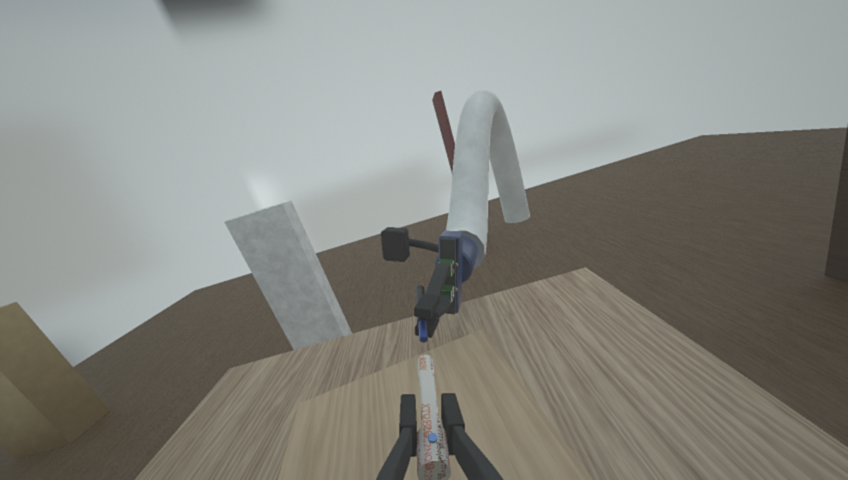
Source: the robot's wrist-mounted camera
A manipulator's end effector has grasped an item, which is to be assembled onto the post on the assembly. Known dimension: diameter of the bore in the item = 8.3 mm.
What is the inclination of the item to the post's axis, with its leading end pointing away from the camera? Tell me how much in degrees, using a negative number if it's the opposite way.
2.2

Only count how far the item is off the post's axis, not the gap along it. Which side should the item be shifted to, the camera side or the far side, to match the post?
The camera side, 2.3 mm.

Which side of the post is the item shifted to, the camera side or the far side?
The far side, 2.3 mm.

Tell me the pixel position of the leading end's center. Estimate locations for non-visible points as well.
(425, 361)

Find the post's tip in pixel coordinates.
(423, 339)

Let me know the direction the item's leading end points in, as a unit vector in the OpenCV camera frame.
[-0.05, -0.26, 0.96]

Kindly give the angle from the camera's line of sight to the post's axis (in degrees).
36.8°

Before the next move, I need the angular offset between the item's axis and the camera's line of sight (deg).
38.3°

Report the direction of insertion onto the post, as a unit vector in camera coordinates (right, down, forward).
[-0.05, -0.30, 0.95]

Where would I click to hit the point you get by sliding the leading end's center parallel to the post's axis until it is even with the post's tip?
(423, 342)
